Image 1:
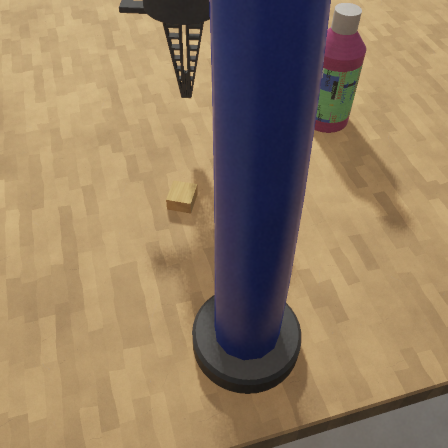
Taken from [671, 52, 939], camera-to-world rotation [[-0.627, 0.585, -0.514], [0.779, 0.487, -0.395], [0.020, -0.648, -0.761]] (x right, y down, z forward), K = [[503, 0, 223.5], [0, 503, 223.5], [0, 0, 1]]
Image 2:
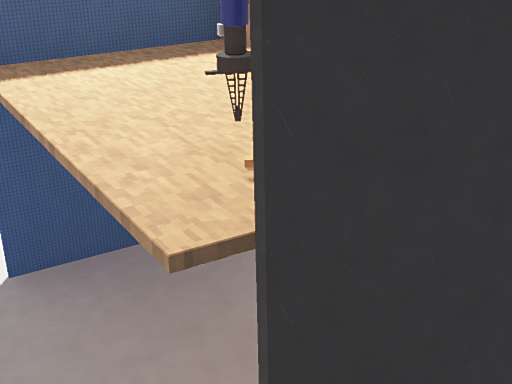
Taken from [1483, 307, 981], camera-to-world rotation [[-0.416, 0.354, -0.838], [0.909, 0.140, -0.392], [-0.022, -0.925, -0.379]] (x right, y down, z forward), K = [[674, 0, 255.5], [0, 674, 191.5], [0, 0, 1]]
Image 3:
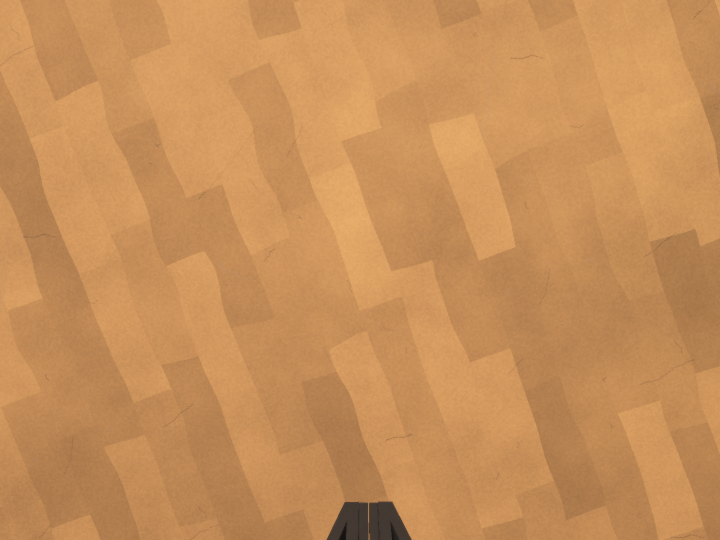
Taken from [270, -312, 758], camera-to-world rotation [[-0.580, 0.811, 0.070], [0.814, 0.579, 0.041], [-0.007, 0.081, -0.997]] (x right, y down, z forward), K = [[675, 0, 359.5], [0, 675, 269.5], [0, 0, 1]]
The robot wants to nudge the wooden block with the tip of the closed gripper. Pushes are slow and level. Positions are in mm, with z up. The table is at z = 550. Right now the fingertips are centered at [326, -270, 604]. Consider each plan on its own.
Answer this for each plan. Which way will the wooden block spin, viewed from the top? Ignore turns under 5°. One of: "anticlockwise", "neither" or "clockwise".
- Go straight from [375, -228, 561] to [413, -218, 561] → anticlockwise
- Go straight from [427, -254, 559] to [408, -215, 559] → clockwise
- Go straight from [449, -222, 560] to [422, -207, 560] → anticlockwise
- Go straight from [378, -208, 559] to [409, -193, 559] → clockwise
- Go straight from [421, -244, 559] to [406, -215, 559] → clockwise
